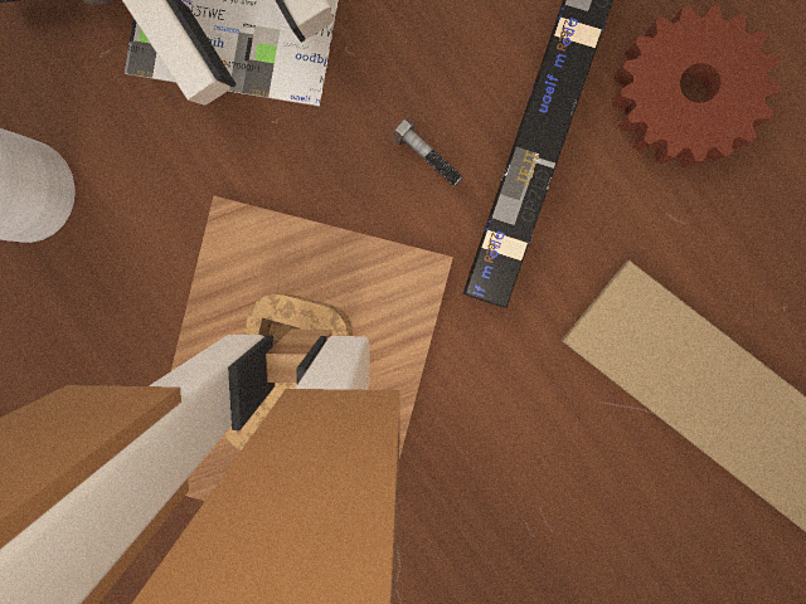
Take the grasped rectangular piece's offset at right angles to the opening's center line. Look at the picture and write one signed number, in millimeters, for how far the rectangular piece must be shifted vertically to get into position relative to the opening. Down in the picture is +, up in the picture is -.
-7 mm
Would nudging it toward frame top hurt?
No
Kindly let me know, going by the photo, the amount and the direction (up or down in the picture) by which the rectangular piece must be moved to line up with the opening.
Up, 7 mm
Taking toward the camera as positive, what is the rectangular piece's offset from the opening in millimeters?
12 mm
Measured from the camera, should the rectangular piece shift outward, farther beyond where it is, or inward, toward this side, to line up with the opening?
Outward
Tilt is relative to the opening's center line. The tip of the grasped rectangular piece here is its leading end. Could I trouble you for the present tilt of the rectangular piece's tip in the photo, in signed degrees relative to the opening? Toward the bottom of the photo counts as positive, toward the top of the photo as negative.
-10°
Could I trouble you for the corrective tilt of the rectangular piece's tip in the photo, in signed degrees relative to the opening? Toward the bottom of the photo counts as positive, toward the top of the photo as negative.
+10°
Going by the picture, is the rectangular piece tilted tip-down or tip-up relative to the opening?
tip-up
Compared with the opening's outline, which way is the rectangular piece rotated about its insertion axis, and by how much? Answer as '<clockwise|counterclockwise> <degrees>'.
counterclockwise 14
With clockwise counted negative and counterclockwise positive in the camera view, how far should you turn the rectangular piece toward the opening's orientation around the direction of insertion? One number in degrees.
-14°
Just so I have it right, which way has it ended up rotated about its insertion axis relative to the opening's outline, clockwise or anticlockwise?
Anticlockwise
